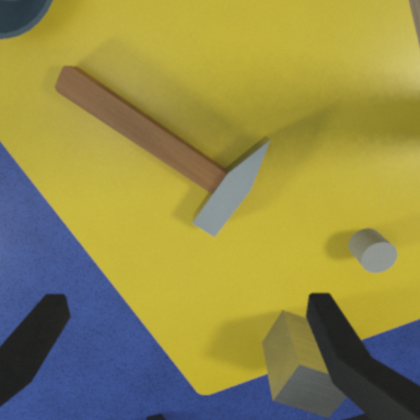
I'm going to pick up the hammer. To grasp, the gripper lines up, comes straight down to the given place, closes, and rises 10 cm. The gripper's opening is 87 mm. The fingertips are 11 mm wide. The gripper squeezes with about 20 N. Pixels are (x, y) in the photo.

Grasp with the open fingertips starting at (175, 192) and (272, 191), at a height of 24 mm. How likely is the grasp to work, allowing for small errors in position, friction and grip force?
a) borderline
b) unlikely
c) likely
a
